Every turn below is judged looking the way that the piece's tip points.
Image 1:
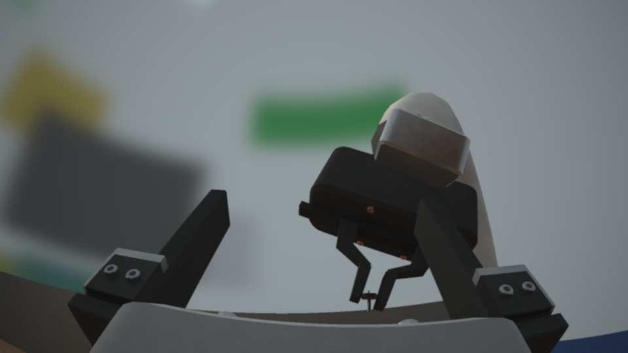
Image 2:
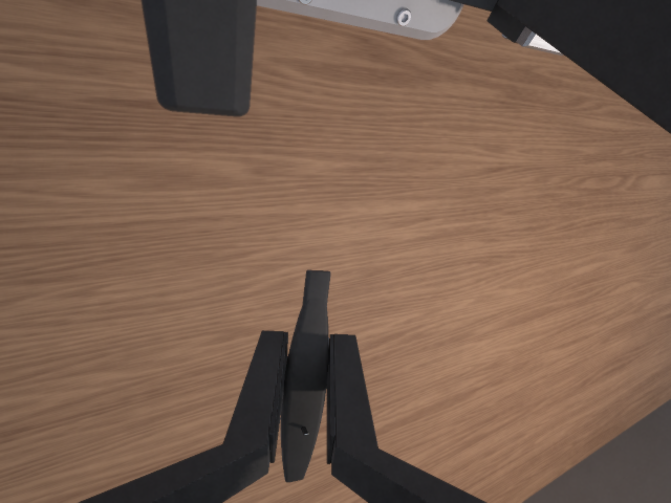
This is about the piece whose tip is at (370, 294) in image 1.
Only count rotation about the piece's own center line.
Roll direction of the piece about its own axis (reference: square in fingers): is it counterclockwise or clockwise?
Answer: Clockwise

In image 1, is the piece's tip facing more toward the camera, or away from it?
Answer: Toward
